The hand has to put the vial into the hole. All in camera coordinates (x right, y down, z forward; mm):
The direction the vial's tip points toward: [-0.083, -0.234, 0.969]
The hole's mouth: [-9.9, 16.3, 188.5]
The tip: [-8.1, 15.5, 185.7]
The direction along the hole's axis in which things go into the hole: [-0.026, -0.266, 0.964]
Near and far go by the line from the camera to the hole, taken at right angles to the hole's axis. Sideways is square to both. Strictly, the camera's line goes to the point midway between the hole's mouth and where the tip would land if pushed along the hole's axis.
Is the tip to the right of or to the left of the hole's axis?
right
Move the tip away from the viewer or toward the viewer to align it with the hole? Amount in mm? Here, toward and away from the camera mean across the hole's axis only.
away, 1.7 mm
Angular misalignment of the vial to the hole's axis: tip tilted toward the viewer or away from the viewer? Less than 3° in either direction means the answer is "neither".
neither
